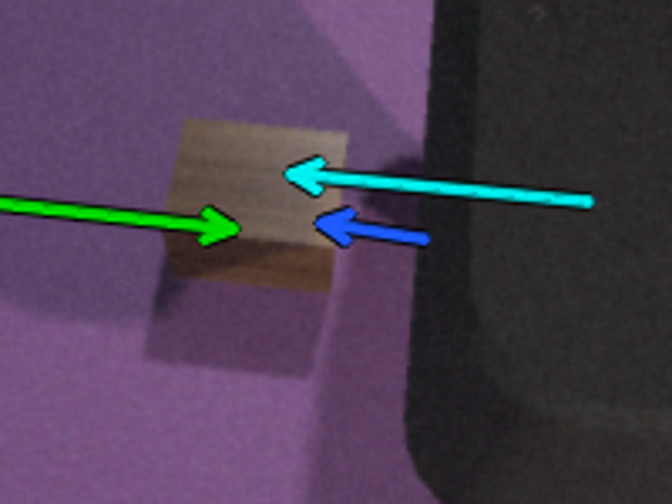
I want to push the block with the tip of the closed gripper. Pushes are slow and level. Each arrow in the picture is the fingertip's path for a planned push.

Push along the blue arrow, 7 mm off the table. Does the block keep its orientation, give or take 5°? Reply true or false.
true
